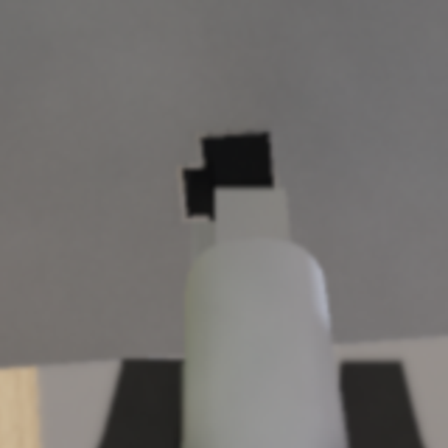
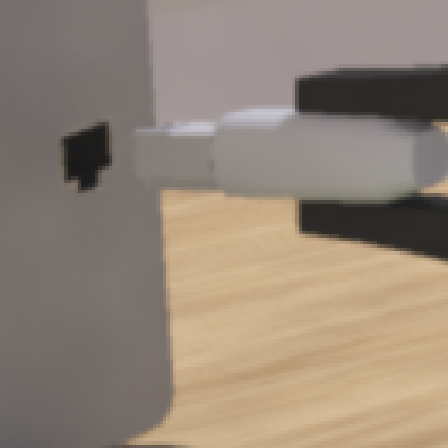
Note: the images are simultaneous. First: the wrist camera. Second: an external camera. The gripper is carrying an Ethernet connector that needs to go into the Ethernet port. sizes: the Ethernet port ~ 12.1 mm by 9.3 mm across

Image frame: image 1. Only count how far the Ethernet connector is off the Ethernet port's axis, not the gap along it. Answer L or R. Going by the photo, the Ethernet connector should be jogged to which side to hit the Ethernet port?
L
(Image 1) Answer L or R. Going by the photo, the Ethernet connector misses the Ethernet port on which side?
R
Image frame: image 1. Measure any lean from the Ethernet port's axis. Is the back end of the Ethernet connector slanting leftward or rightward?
It slants rightward.
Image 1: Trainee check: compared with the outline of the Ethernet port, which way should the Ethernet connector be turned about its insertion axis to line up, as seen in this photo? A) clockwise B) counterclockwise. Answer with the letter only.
B
